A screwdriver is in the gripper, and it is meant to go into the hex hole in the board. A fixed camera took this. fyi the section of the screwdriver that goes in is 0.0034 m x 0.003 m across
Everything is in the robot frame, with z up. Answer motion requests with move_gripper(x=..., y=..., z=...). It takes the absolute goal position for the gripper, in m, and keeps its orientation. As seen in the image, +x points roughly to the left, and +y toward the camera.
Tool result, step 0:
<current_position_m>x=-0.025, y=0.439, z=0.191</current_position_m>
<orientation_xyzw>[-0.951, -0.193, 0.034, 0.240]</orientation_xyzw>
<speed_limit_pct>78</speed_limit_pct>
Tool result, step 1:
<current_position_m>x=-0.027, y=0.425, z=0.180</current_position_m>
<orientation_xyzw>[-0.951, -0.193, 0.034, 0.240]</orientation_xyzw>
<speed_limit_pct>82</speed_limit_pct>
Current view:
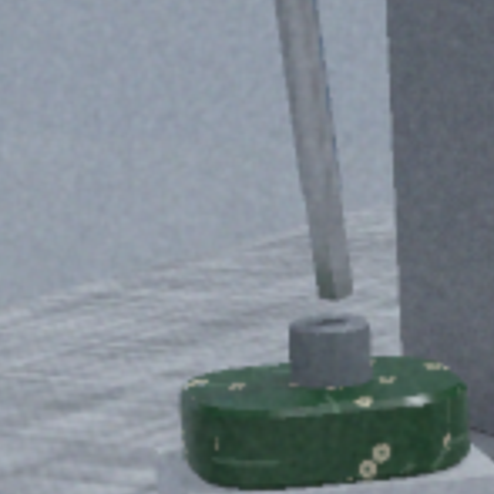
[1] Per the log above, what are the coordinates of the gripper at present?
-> x=-0.027, y=0.425, z=0.180
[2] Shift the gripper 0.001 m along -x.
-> move_gripper(x=-0.028, y=0.425, z=0.180)
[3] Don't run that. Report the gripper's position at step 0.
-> x=-0.025, y=0.439, z=0.191
